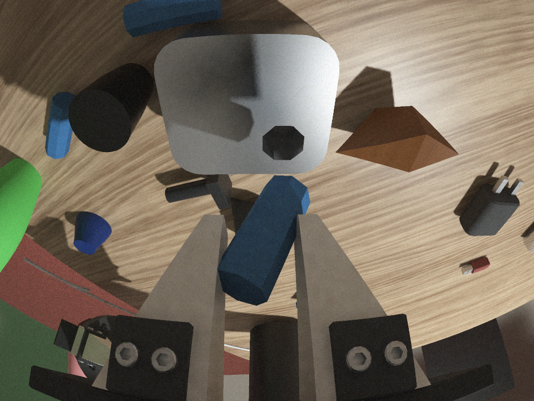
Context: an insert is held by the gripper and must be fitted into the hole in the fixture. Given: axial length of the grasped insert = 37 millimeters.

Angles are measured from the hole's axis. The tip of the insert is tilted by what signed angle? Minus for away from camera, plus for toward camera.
-4°
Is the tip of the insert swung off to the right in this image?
Yes.
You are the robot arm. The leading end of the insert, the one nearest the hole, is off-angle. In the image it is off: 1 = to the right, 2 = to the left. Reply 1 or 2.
1
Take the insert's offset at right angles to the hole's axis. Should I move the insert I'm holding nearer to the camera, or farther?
I should move it nearer.
